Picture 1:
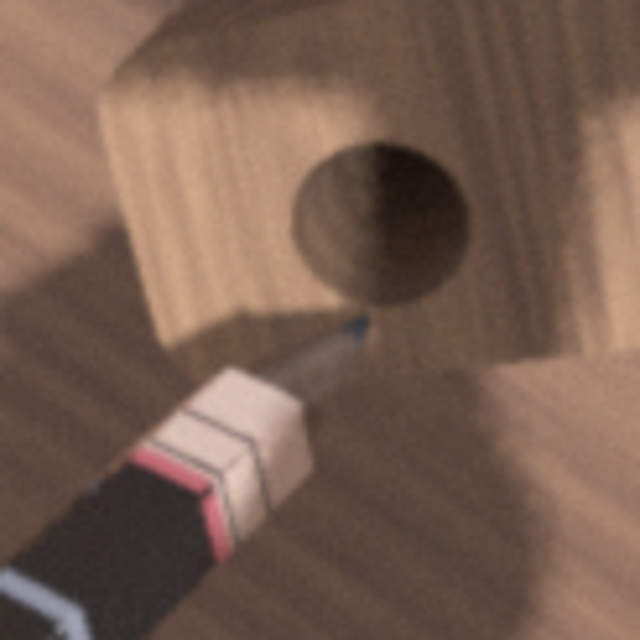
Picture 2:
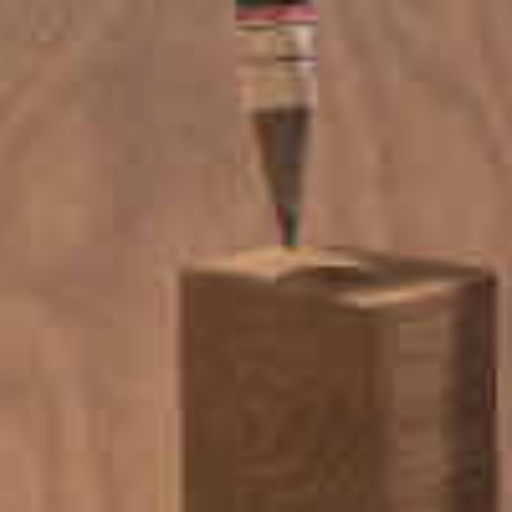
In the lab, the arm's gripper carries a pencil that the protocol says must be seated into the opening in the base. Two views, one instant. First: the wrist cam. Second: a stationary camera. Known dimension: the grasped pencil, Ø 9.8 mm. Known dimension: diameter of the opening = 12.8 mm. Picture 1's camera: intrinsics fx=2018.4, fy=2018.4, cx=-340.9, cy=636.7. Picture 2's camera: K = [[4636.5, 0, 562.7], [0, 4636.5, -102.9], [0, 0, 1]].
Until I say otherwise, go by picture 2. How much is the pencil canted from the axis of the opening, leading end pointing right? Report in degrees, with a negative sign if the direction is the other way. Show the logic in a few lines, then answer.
Leading end at (290, 251)
20 mm back along its center line: (279, 104)
If it were straight, that would be at (288, 105)
The difference has a component of 8.9 px left
At about 7.43 px/mm, that's 8.9 / 7.43 = 1.2 mm
Its rear end leans asin(1.2 / 20) = 3° that way, so its leading end points right
So: 3
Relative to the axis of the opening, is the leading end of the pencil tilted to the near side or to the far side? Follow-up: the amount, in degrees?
7° to the near side
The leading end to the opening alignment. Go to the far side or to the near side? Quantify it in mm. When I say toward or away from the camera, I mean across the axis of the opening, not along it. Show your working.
Picture 2: leading end at (290, 251), opening at (322, 274)
Picture 1: leading end at (366, 320), opening at (379, 225)
Let g be the gap along the axis, d the offset away from picture 2's camera, and s the offset to the right in picture 2
s ≈ -4.3 mm
In picture 2 it looks 3.2 mm out along the axis: 0.98 g + 0.2 d = 3.2
In picture 1 it looks 3.0 mm across the axis (right is positive): -0.99 d + 0.13 s = 3.0
Solving: g = 4.0 mm, d = -3.6 mm
So: 3.6 mm to the far side
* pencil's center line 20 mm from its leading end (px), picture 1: (243, 438)
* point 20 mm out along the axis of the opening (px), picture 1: (298, 348)
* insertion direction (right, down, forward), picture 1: [0.51, -0.54, 0.67]
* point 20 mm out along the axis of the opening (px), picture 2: (321, 130)
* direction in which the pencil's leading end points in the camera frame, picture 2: [0.07, 1.00, 0.00]
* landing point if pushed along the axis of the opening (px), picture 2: (290, 280)
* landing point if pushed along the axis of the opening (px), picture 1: (381, 296)
